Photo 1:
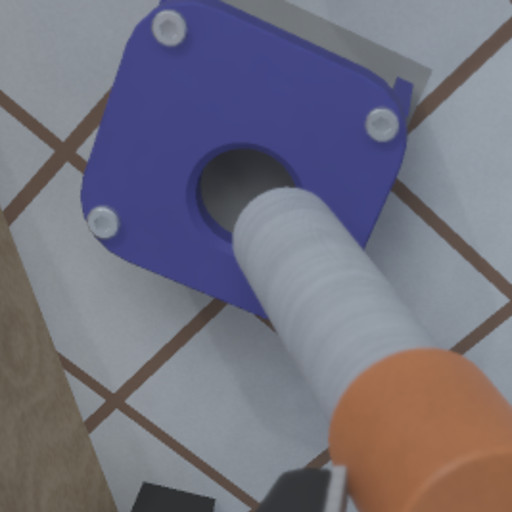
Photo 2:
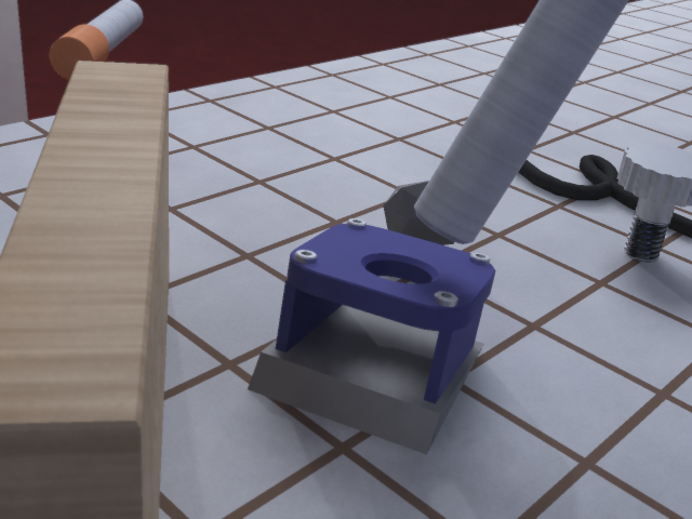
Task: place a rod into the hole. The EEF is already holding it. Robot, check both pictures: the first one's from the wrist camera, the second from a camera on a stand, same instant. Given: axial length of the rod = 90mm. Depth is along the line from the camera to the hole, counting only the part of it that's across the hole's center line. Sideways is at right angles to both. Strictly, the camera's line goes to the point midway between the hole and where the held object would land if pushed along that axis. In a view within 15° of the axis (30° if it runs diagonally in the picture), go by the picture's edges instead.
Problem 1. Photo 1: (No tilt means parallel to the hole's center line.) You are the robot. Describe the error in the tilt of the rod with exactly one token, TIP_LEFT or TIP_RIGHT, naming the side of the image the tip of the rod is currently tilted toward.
TIP_LEFT

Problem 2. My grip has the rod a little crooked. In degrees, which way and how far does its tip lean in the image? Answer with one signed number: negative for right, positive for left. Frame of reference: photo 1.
18°

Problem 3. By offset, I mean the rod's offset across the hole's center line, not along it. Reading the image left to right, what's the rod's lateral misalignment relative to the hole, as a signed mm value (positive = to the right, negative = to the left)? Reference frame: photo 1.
+7.5 mm

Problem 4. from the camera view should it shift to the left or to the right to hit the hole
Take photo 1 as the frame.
to the left
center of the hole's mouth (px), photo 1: (245, 201)
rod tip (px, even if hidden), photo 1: (283, 236)
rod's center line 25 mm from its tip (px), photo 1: (324, 295)
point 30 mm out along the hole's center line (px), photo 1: (214, 268)
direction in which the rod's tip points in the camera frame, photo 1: [-0.34, -0.47, 0.82]
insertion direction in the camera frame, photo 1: [0.00, -0.49, 0.87]
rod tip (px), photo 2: (440, 228)
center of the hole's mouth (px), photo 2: (399, 267)
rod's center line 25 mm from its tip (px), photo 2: (497, 137)
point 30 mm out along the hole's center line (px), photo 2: (423, 148)
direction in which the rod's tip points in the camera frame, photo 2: [-0.49, 0.82, 0.30]
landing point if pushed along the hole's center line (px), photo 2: (430, 274)
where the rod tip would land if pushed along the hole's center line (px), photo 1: (292, 211)
